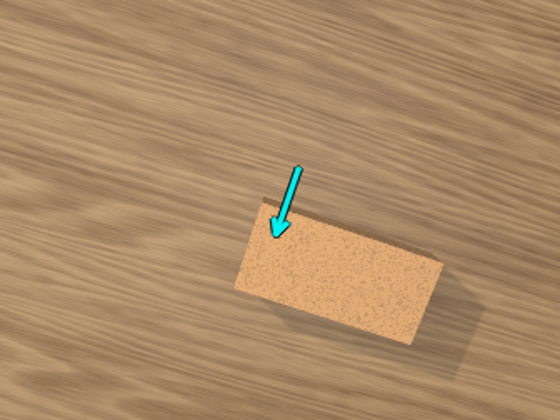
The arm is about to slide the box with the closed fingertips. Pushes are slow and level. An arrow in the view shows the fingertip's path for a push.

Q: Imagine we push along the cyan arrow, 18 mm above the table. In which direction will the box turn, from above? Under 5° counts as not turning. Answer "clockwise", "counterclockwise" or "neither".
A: counterclockwise
